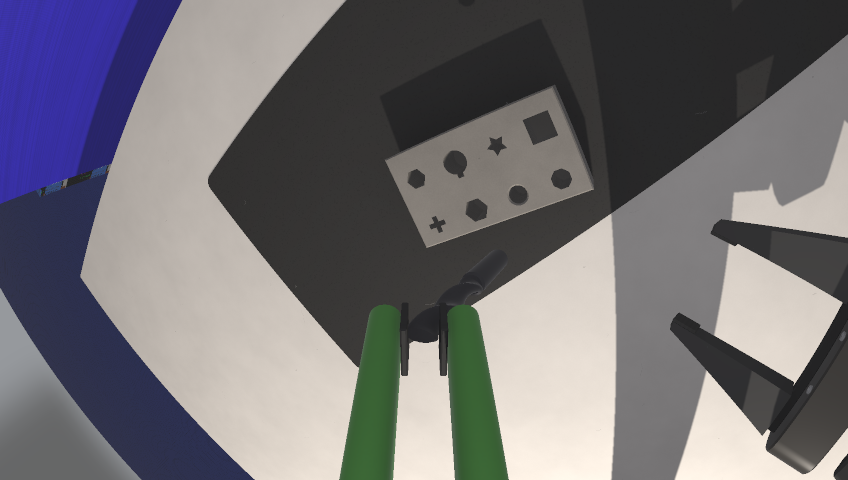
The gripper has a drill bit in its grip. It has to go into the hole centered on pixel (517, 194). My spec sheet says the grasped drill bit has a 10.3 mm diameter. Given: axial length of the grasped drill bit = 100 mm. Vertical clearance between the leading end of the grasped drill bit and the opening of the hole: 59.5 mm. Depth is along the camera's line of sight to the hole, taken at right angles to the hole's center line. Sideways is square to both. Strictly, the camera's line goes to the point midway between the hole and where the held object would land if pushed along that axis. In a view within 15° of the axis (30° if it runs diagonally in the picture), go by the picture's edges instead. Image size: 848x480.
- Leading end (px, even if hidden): (498, 258)
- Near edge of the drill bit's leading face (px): (501, 251)
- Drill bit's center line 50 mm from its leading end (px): (468, 288)
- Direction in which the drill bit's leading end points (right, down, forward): [0.39, -0.20, 0.90]
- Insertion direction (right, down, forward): [0.33, -0.35, 0.88]
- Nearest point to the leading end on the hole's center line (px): (500, 226)
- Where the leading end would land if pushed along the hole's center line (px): (515, 221)
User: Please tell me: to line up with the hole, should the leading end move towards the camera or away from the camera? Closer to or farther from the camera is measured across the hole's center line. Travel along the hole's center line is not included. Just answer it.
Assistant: Towards
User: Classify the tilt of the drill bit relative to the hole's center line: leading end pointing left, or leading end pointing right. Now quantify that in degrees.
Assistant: Right, 7°
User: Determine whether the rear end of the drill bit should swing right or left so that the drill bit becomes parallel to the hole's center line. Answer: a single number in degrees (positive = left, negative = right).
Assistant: -7
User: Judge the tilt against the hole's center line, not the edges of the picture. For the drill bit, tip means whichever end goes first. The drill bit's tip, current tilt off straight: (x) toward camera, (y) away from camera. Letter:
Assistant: y
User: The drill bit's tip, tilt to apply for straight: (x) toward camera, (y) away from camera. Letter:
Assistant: x
